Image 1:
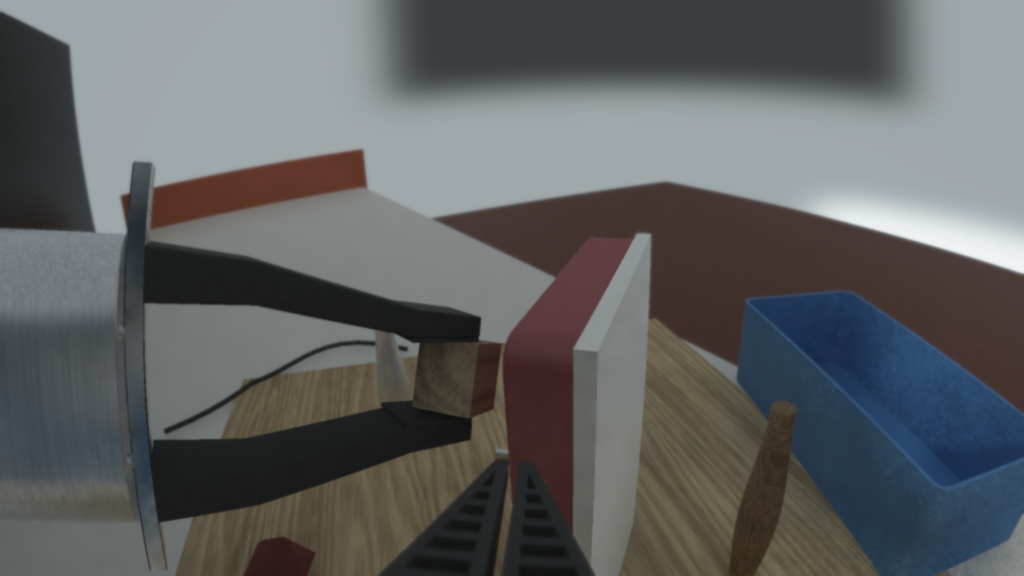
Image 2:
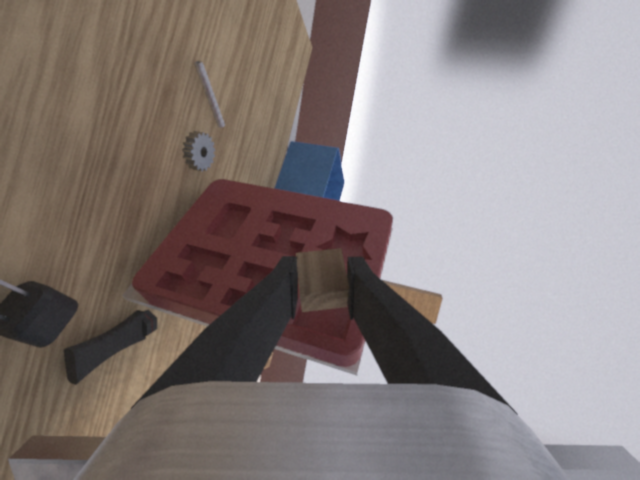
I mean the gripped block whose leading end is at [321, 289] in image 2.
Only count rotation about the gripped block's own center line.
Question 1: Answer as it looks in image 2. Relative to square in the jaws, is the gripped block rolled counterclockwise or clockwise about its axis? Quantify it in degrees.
counterclockwise, 7°
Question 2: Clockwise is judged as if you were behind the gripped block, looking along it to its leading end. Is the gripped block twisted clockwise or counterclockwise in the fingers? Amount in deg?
counterclockwise, 7°
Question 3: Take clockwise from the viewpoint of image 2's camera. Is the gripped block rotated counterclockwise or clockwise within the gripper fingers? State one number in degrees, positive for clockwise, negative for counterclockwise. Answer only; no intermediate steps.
-7
